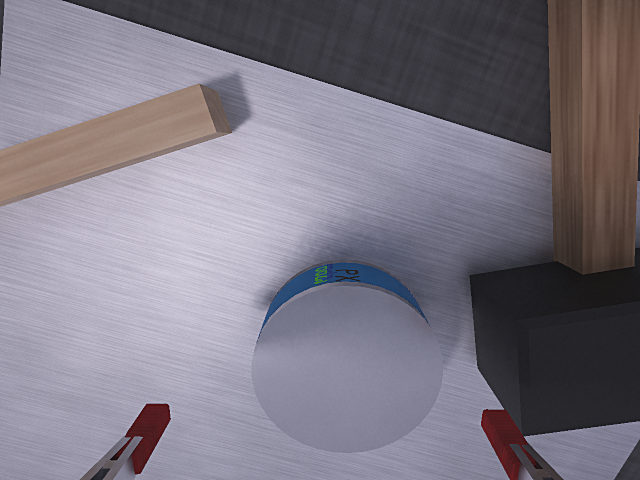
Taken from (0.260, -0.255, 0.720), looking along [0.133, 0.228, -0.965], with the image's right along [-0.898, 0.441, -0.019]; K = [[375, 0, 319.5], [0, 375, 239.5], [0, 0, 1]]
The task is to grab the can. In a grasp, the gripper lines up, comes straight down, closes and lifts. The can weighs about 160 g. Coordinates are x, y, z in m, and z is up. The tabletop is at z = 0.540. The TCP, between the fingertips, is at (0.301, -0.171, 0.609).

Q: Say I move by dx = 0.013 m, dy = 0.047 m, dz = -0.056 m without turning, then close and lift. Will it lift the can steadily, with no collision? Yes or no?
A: No

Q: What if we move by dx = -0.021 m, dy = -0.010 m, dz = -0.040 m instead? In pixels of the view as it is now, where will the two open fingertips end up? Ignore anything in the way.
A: (235, 312) and (483, 316)
